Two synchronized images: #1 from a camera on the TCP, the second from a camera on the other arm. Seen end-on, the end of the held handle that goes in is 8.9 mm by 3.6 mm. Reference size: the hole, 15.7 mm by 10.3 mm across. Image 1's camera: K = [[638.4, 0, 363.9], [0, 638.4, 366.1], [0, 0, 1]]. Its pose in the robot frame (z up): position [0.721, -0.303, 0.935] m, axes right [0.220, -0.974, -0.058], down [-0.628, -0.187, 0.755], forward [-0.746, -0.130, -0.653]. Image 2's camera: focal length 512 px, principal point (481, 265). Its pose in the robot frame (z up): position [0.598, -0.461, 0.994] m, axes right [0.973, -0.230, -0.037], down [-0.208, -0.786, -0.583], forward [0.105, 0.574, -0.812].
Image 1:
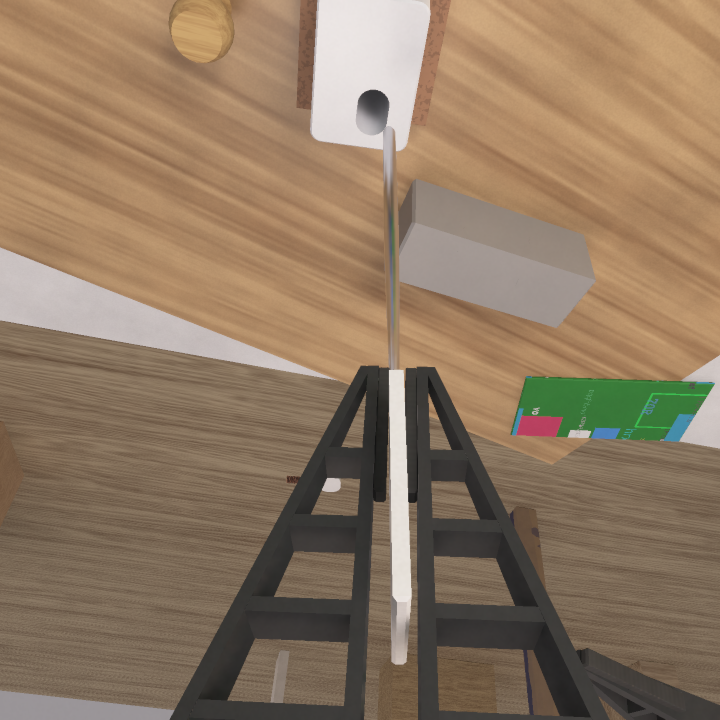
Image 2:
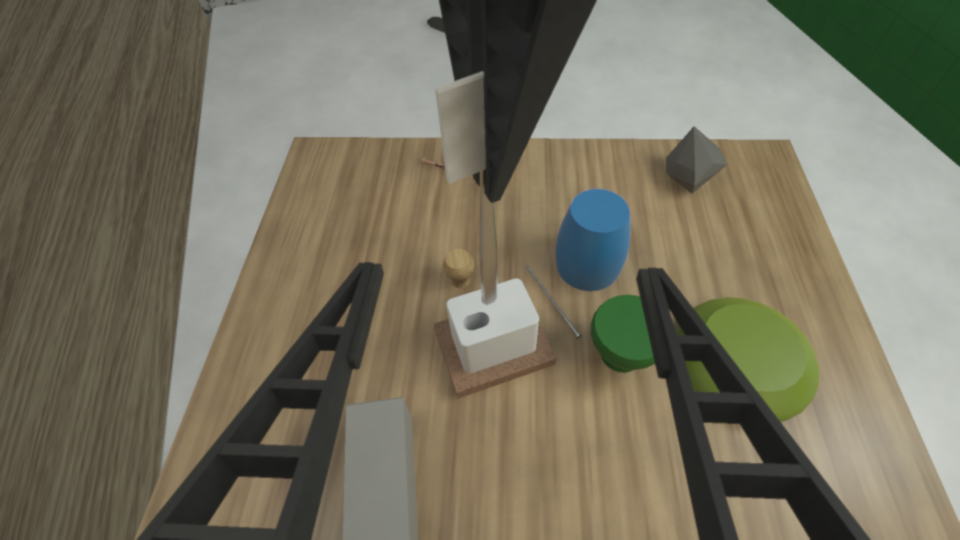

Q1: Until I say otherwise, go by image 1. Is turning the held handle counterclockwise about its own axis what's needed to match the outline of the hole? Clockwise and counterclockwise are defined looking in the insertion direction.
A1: No
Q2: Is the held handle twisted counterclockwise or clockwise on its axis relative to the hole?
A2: Counterclockwise
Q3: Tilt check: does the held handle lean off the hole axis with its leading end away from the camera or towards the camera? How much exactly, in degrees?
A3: Towards, 1 deg
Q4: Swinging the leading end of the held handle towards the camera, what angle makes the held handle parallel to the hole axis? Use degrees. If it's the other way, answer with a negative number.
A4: -1
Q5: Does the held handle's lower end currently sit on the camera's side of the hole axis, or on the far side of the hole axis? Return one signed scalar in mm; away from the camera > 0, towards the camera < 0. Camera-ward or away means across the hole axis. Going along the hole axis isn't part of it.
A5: -6.7
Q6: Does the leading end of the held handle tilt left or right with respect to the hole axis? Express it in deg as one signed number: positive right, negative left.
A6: -3
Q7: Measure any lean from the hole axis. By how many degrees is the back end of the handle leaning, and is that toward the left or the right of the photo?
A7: 3°, toward the right.
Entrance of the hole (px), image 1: (372, 113)
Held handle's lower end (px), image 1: (388, 134)
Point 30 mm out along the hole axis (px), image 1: (367, 163)
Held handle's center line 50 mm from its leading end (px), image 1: (391, 244)
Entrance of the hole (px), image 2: (476, 321)
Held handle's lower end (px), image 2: (489, 302)
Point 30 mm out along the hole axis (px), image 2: (473, 292)
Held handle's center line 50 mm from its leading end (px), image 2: (487, 248)
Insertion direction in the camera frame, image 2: [0.04, 0.58, 0.81]
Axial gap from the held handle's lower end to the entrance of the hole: 24.5 mm
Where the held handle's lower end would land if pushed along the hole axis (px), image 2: (490, 324)
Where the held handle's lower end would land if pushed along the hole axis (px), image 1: (391, 94)
